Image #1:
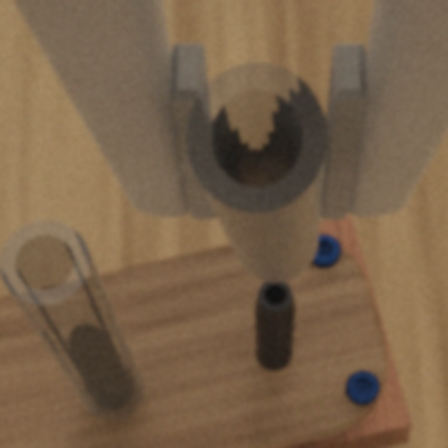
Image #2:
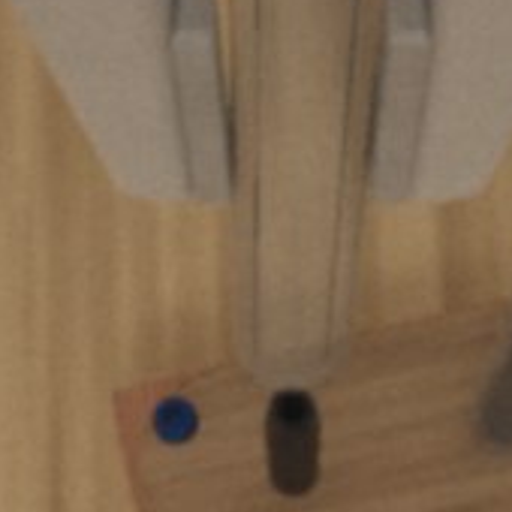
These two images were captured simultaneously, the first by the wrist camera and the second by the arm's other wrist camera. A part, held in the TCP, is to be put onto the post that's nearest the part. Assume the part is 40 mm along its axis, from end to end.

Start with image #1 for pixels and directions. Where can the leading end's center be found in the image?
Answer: (276, 239)
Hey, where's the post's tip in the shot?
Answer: (275, 294)
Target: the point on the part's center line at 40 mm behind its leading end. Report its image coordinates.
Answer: (256, 140)
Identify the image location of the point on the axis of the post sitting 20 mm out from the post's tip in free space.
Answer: (276, 211)
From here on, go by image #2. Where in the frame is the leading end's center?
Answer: (290, 348)
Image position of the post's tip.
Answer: (292, 408)
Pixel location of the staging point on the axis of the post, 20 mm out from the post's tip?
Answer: (290, 316)
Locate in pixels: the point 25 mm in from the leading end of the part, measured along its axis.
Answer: (304, 73)
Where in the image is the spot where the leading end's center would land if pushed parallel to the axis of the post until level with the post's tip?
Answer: (292, 408)
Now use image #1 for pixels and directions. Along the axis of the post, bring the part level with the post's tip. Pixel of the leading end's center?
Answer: (275, 294)
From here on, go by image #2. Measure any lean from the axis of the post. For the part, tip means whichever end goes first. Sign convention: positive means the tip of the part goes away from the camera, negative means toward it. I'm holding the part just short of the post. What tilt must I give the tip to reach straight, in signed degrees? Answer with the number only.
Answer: 19
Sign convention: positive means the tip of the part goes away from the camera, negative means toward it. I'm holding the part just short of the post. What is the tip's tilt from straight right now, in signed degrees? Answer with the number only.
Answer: -19
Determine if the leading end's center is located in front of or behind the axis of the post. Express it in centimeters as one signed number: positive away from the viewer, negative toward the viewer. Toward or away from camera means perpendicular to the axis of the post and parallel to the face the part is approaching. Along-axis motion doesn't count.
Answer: 0.0
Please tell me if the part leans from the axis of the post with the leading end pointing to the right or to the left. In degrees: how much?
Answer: Left, 3 degrees
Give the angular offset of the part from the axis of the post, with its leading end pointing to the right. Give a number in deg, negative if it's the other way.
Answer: -3
